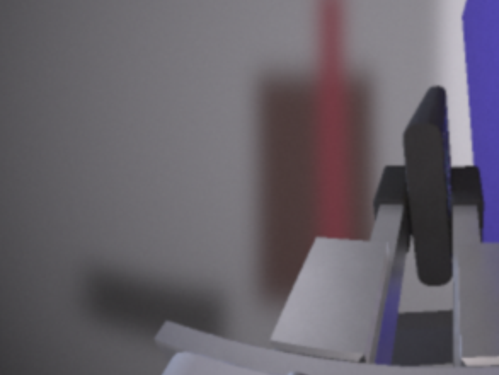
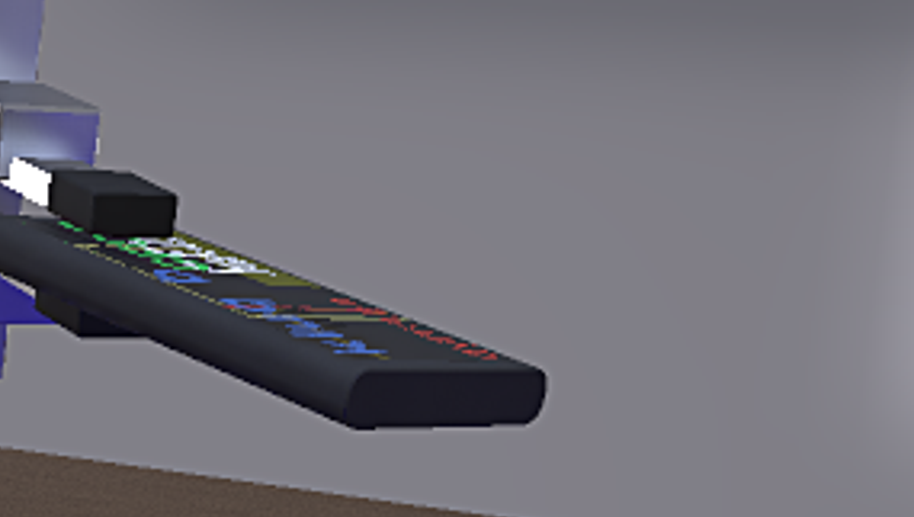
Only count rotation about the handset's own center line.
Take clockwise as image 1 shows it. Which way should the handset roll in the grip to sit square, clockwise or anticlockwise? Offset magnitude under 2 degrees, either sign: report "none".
Clockwise

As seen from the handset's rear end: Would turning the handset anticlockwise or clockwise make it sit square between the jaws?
Clockwise

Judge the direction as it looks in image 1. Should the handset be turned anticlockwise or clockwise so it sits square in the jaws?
Clockwise
